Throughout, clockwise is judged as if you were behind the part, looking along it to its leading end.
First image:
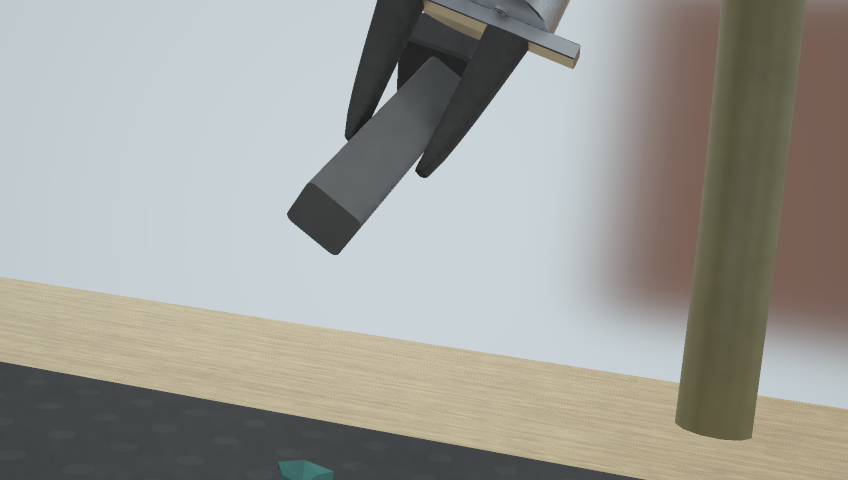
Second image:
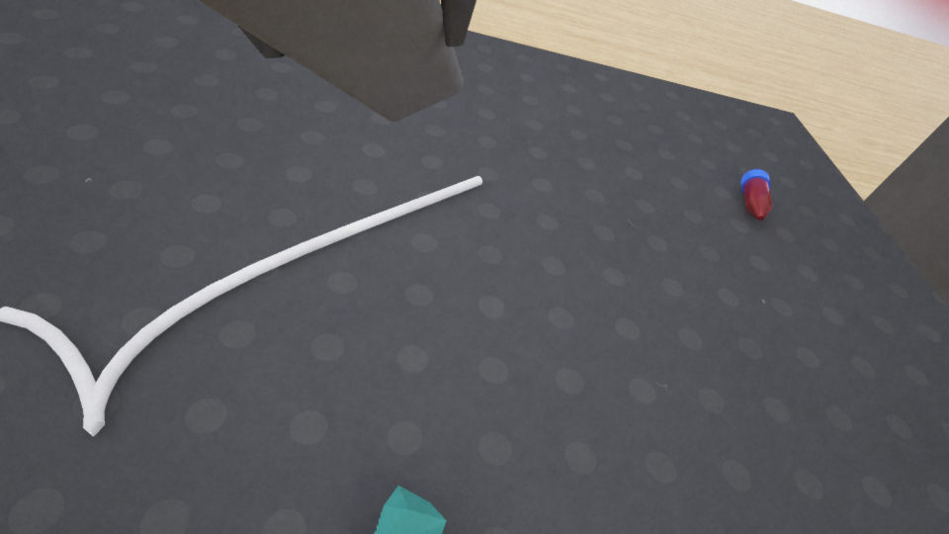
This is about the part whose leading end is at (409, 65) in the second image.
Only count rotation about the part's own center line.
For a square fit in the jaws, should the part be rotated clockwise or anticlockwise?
Clockwise
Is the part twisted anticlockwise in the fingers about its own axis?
Yes
